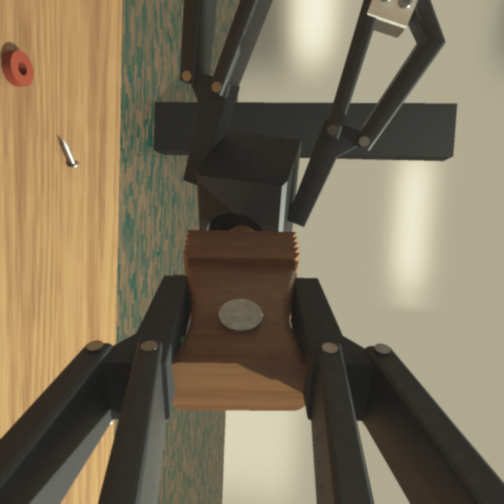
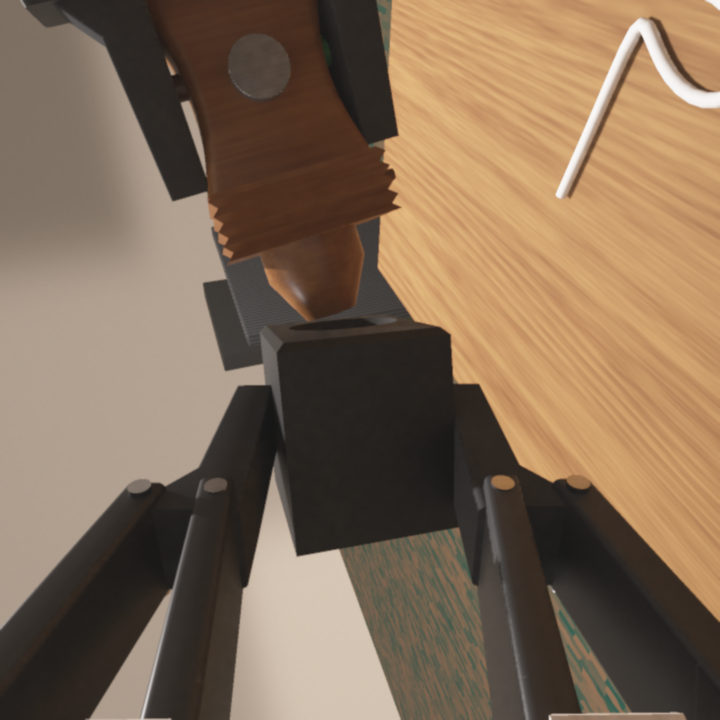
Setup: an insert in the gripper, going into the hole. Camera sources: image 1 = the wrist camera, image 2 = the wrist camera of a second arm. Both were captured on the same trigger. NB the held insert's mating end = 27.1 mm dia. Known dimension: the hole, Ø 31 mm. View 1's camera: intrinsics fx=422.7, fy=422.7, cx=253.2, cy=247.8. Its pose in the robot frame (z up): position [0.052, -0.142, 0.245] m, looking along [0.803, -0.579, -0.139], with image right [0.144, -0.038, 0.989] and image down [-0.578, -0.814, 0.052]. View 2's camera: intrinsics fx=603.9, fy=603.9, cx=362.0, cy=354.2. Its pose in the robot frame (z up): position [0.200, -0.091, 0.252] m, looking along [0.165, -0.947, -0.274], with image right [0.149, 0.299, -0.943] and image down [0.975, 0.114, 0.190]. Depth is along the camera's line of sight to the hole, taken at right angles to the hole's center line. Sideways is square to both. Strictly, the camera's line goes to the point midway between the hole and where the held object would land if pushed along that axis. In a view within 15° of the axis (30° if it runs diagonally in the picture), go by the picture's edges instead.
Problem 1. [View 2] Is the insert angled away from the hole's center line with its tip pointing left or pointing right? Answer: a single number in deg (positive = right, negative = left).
+13.1
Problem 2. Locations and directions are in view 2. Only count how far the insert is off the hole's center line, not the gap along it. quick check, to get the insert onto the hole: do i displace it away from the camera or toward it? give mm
away from the camera, 5 mm
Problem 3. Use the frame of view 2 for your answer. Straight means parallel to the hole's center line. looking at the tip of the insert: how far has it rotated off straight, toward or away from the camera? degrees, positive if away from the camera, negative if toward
+2.2°
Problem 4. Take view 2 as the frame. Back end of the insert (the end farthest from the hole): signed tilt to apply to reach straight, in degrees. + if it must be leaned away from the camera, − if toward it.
2.2°
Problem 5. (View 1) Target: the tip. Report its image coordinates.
(241, 238)
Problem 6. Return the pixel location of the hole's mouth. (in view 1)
(235, 240)
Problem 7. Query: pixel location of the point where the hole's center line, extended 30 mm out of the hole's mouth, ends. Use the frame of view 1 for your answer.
(218, 279)
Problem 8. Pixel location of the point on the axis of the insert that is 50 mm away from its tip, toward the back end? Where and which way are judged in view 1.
(240, 314)
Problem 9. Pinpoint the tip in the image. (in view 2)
(331, 312)
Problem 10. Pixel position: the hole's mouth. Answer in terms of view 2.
(342, 323)
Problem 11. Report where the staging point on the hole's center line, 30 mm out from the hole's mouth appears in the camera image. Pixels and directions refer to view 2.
(334, 217)
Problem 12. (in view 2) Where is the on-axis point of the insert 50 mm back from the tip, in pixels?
(272, 131)
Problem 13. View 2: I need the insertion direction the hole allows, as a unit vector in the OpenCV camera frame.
[0.08, 0.99, 0.14]
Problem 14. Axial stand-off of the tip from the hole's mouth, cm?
0.4 cm
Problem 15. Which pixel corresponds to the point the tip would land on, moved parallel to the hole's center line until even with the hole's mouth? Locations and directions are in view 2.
(332, 326)
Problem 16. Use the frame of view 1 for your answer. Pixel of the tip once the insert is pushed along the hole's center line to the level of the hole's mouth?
(243, 233)
